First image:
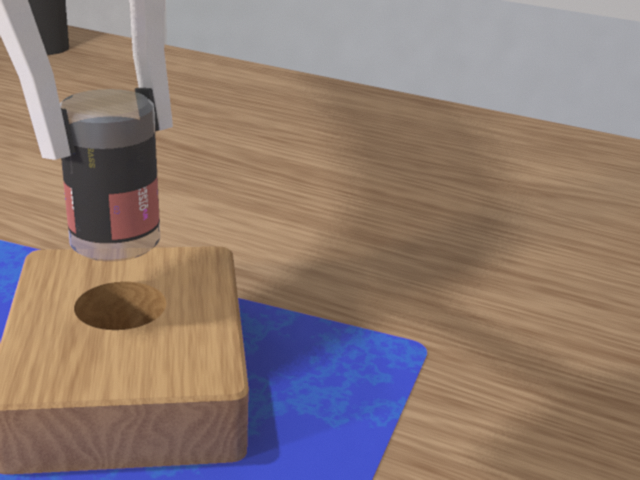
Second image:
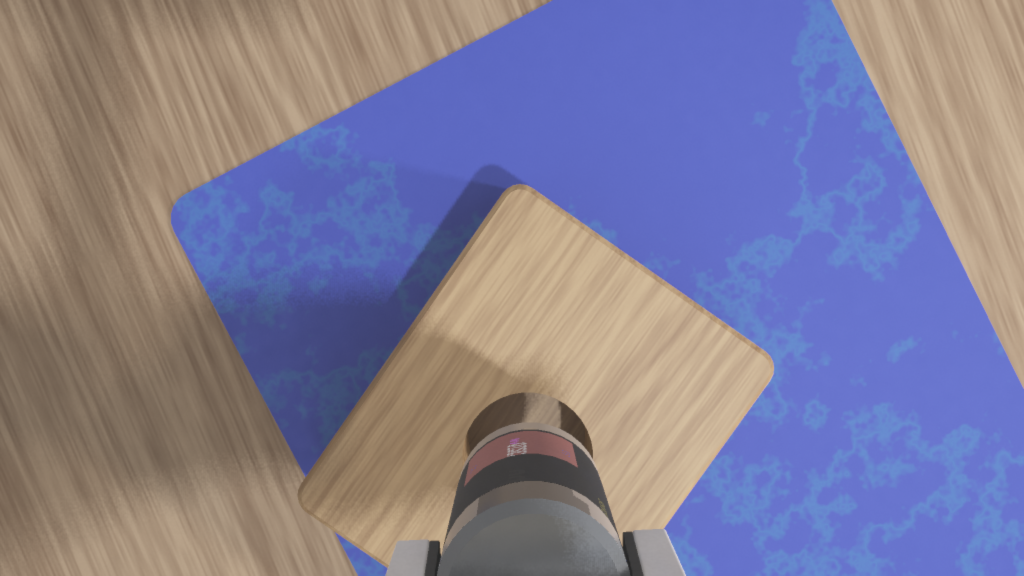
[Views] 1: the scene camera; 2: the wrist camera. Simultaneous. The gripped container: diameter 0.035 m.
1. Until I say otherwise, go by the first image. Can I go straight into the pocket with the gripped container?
Yes. It's lined up and straight, so slide it straight in.
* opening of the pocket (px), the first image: (120, 304)
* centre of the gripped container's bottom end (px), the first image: (115, 243)
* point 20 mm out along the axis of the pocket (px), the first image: (118, 262)
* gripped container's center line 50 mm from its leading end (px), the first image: (106, 122)
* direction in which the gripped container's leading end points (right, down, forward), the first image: [-0.03, 0.89, 0.45]
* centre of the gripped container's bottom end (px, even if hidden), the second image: (529, 489)
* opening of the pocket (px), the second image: (527, 457)
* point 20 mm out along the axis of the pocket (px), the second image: (528, 477)
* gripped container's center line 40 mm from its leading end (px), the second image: (532, 557)
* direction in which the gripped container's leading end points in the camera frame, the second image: [0.01, -0.08, 1.00]
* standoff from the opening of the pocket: 28.6 mm
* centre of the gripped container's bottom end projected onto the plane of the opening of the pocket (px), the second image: (528, 459)
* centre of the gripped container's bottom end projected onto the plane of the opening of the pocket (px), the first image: (119, 304)
